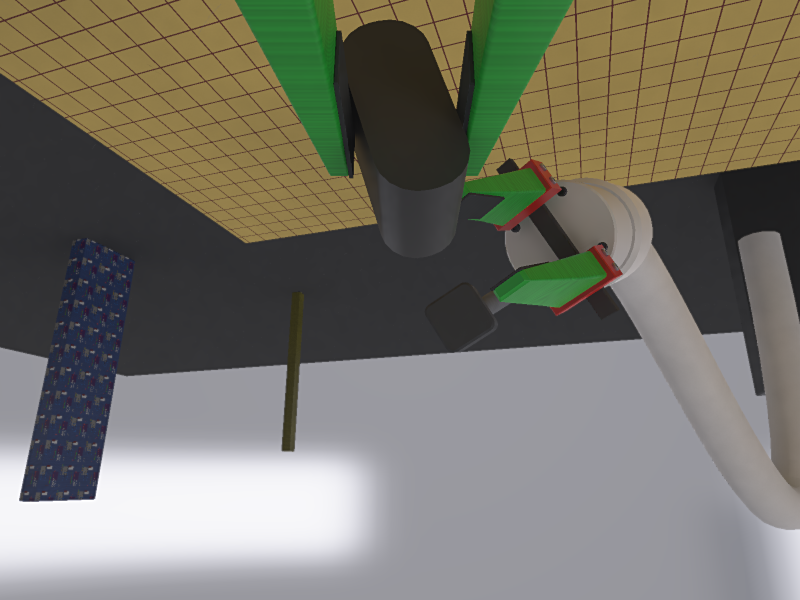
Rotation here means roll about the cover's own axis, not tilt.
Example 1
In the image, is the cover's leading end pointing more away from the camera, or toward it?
away
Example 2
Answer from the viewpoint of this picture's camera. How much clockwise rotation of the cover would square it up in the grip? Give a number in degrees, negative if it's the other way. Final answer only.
+17
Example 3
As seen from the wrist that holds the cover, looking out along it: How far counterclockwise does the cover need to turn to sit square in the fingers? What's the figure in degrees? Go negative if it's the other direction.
-17
